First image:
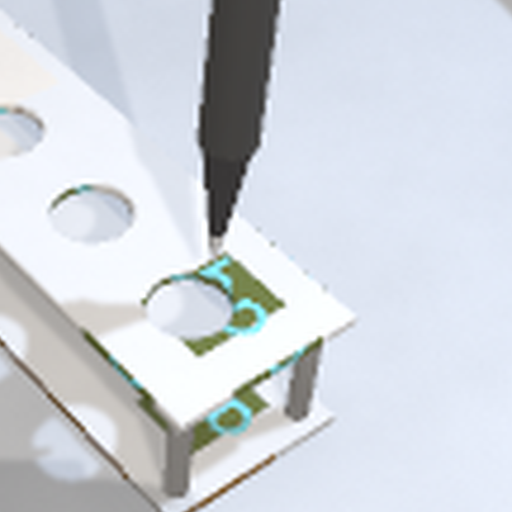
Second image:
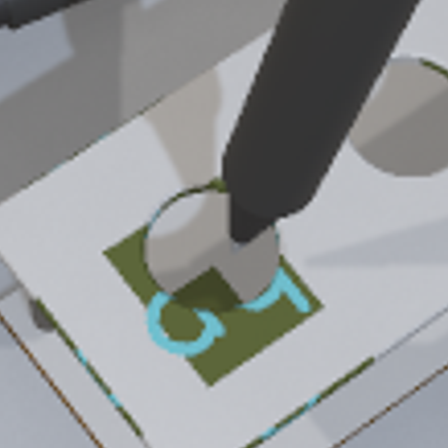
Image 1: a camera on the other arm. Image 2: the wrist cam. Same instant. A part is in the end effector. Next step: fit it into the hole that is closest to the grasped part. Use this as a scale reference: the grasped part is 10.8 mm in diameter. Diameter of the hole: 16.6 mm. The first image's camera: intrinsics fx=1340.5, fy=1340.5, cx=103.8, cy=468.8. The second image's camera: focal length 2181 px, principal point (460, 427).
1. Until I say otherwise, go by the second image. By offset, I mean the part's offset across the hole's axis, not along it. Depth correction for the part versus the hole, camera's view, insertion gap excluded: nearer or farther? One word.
farther
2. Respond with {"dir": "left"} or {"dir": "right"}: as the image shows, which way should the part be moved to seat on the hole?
{"dir": "left"}
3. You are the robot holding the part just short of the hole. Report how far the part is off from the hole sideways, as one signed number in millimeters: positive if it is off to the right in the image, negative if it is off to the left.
+3 mm
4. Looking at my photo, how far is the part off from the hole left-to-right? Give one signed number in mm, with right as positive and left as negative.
+3 mm
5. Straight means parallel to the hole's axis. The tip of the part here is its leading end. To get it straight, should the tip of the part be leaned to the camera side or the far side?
Lean it 2° to the camera side.
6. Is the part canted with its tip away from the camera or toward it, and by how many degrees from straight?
Tip away from the camera, 2°
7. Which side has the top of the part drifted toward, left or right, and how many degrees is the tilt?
Right, 8°
